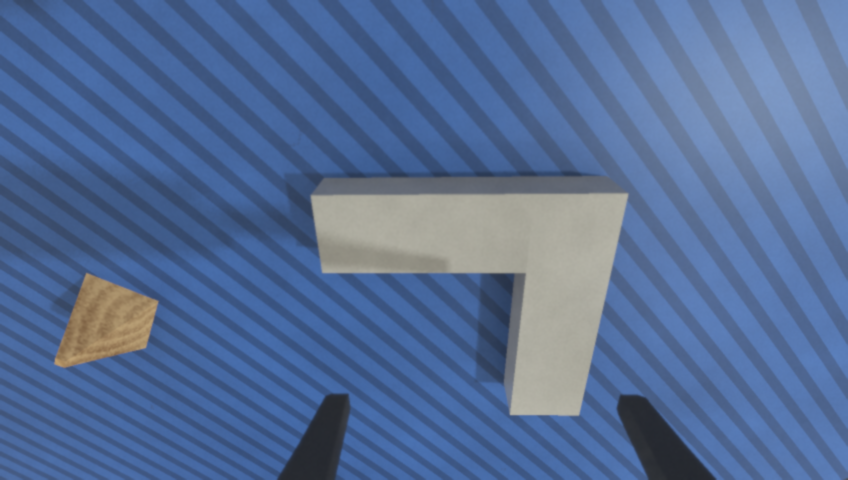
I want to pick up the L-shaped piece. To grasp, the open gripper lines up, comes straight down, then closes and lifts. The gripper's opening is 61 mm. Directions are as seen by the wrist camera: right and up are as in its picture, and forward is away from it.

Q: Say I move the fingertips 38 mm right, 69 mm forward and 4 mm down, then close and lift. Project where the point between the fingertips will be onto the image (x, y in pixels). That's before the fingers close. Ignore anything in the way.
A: (554, 343)

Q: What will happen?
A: It's held firmly, and lifts cleanly.

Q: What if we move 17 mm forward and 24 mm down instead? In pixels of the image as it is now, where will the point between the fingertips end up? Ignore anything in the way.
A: (473, 464)

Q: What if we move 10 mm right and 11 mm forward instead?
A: (516, 383)
